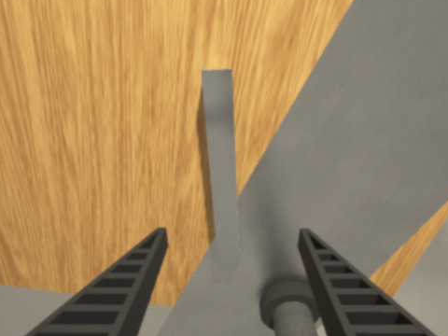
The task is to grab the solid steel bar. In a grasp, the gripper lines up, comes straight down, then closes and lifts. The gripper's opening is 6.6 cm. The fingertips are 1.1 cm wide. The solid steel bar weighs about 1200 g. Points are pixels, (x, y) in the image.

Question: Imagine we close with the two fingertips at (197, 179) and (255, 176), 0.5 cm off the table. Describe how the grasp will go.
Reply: It's held firmly, and lifts cleanly.
